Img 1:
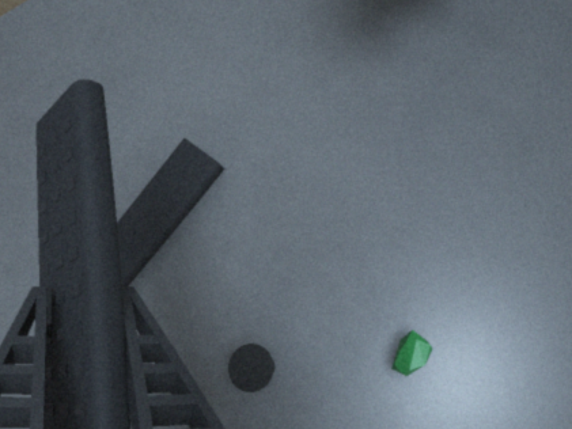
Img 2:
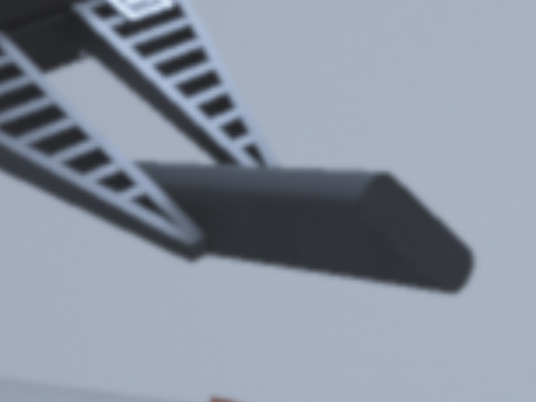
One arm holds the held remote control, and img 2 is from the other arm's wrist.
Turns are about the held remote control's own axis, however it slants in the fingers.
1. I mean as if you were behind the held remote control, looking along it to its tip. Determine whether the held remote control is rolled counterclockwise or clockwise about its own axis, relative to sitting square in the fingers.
Clockwise

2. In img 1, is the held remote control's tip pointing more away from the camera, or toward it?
Away
